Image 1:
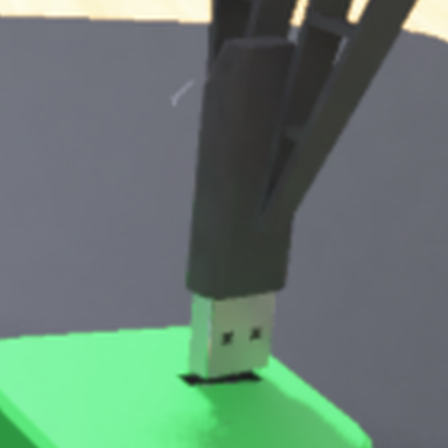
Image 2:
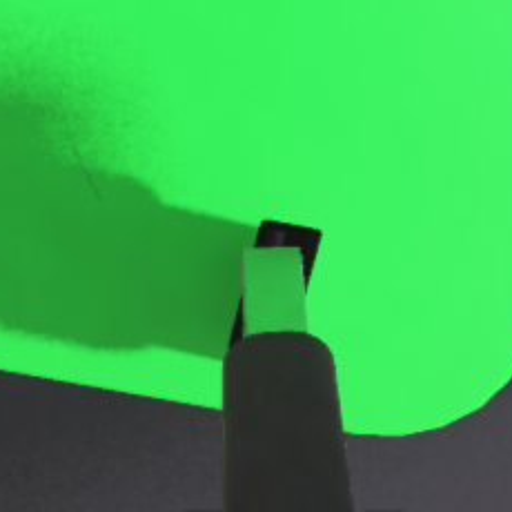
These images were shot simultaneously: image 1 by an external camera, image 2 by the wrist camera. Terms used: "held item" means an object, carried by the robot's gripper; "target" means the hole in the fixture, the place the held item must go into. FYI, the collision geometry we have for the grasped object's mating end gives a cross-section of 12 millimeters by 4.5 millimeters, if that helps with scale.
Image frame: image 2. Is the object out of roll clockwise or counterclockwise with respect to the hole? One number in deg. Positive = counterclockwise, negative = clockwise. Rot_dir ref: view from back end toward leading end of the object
+13.2
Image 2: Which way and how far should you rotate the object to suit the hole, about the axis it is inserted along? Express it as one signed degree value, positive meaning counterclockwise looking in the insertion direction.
-13.2°
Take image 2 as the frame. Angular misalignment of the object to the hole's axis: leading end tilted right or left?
Left
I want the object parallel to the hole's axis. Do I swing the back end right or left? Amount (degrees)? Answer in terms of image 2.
Left, 2.2 degrees
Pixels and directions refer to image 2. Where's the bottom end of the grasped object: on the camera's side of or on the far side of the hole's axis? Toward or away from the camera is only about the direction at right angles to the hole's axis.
Far side
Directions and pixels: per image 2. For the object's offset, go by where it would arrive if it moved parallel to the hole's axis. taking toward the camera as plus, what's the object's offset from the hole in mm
-1 mm
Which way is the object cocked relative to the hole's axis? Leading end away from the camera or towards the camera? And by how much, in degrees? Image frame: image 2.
Towards, 0.5 degrees
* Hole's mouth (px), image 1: (220, 377)
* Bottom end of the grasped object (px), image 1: (227, 369)
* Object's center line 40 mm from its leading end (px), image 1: (255, 91)
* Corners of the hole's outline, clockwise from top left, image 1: (174, 374), (250, 368), (266, 381), (188, 386)
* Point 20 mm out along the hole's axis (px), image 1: (235, 244)
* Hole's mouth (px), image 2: (274, 291)
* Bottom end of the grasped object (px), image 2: (271, 312)
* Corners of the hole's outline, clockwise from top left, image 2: (261, 217), (324, 229), (287, 362), (226, 350)
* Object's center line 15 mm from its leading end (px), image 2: (280, 450)
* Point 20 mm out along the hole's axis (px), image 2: (276, 476)
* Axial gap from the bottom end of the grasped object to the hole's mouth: 1 mm
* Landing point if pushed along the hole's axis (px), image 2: (271, 302)
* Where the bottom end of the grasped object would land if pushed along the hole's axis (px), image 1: (226, 377)
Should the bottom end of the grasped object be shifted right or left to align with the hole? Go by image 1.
Left
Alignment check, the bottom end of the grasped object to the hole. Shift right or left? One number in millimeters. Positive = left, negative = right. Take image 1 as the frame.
+1
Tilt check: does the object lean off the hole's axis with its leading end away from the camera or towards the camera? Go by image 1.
Towards
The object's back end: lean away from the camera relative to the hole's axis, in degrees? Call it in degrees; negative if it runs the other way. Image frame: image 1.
+2.0
